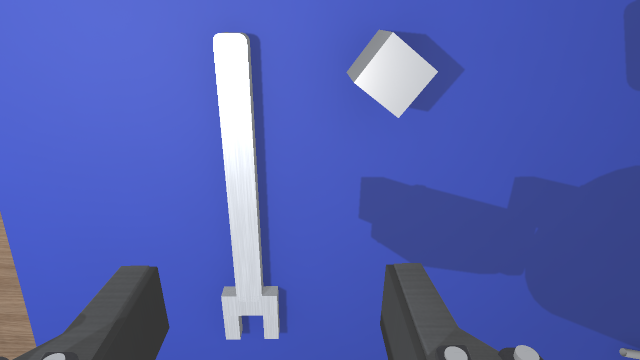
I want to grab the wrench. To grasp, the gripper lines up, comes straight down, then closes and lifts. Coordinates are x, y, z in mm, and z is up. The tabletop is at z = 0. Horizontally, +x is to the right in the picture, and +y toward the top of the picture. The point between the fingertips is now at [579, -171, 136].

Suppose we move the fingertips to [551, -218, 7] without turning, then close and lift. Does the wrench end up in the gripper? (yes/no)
yes
